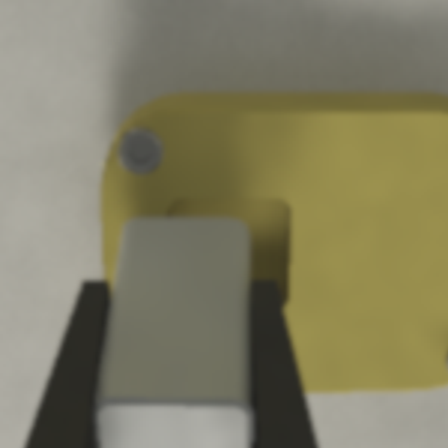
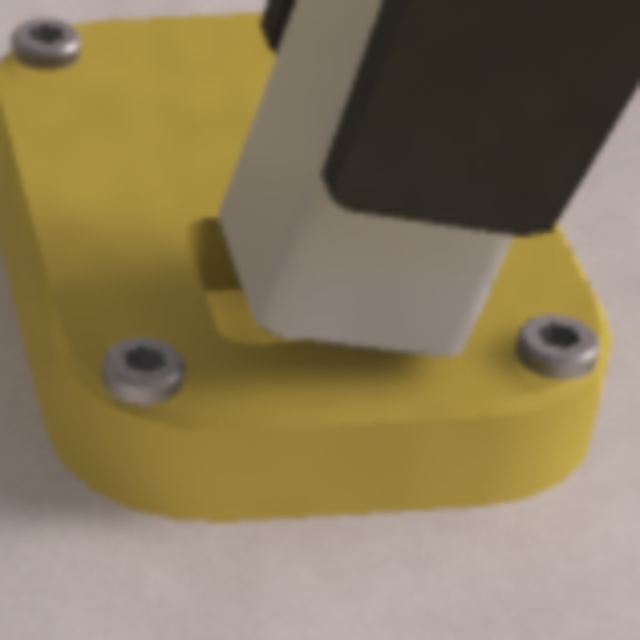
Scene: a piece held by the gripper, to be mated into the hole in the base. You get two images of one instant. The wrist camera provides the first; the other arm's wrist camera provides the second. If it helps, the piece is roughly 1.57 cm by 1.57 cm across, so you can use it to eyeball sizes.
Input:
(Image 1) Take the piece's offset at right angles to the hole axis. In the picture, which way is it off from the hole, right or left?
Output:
left

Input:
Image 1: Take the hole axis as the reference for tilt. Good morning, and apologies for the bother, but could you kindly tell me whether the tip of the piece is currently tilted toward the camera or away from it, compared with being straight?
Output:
Toward

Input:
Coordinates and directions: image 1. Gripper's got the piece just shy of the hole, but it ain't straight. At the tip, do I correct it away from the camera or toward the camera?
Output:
Away

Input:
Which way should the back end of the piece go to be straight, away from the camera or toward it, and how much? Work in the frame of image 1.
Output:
Toward the camera, 12.5 degrees.
